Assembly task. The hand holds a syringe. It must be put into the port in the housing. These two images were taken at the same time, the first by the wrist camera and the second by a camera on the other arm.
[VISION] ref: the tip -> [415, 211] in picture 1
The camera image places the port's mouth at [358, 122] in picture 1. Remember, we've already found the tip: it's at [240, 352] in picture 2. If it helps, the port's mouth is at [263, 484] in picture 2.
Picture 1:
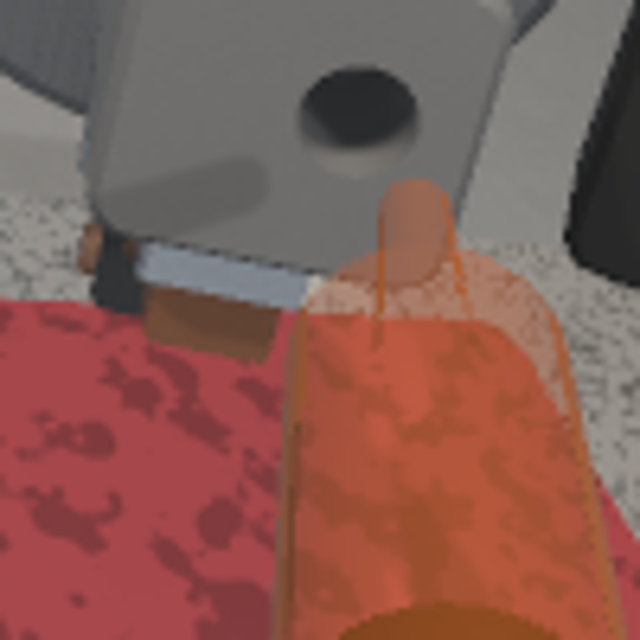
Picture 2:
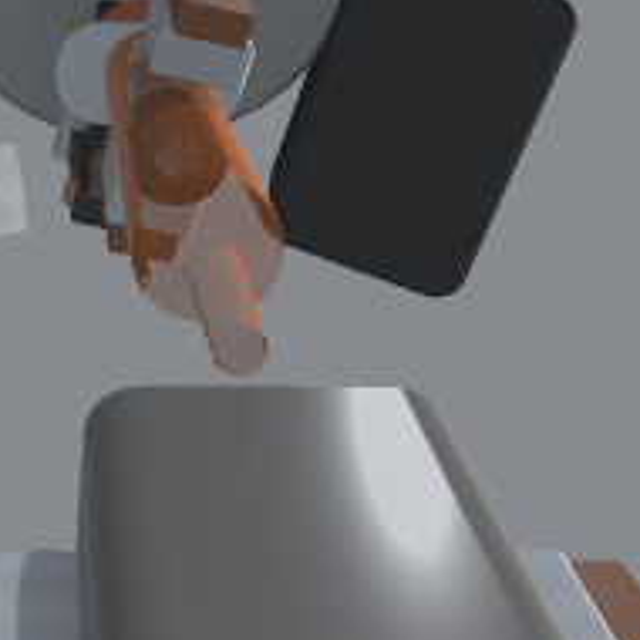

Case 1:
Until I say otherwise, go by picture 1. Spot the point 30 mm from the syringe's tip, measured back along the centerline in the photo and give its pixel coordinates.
[438, 526]

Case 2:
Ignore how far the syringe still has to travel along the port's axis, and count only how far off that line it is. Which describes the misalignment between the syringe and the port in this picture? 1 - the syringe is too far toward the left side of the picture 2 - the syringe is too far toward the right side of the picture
2

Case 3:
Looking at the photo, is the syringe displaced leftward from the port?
No

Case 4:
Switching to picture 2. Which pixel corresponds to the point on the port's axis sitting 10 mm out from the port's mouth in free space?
[235, 386]

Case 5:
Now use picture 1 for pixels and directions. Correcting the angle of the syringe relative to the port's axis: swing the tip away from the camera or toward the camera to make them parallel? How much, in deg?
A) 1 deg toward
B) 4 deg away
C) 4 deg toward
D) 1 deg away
C

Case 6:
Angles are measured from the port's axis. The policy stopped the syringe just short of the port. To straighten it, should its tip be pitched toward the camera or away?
Its tip should be pitched toward the camera.

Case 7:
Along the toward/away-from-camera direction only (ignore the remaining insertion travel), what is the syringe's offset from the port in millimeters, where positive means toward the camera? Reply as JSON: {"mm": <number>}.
{"mm": -1}

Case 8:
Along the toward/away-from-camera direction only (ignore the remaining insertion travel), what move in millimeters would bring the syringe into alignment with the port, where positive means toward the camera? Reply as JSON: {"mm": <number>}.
{"mm": 1}

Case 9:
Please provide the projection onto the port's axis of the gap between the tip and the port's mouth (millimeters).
11 mm

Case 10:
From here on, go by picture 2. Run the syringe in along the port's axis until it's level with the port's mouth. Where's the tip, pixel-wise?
[272, 456]

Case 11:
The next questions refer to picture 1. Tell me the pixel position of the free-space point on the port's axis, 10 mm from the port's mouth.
[373, 201]

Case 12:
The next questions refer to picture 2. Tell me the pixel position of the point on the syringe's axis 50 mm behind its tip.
[170, 136]

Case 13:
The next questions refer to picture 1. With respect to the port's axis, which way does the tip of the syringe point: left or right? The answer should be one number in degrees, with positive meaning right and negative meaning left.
4

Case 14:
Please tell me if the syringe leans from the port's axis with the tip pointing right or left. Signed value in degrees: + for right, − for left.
4

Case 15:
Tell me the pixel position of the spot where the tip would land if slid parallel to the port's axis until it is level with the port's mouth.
[394, 124]
